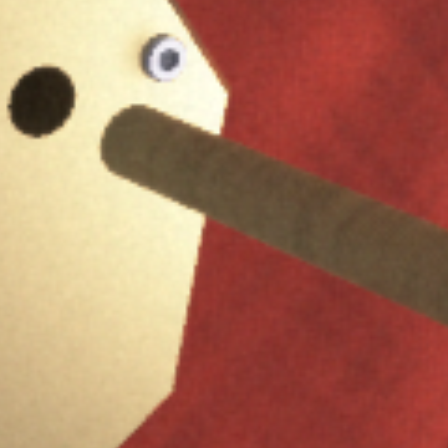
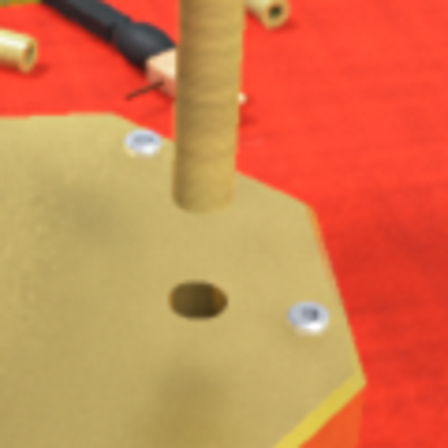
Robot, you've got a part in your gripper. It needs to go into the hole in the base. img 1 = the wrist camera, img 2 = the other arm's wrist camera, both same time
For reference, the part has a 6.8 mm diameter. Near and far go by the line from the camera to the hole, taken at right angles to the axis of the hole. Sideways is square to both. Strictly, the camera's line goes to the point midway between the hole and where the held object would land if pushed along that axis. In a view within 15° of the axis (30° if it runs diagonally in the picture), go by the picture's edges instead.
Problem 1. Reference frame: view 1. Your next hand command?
It's lined up and straight, so slide it straight in.
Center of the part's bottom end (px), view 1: (133, 140)
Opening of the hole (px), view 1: (42, 101)
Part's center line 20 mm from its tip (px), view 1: (271, 200)
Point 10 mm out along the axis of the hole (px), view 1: (102, 127)
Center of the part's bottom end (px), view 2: (202, 196)
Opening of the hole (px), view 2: (197, 300)
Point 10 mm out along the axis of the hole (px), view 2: (200, 231)
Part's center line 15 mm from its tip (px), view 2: (207, 80)
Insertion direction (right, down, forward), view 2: [-0.04, 0.74, 0.67]
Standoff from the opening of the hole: 14.8 mm
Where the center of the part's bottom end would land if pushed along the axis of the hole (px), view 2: (197, 300)
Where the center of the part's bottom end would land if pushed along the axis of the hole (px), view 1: (42, 101)
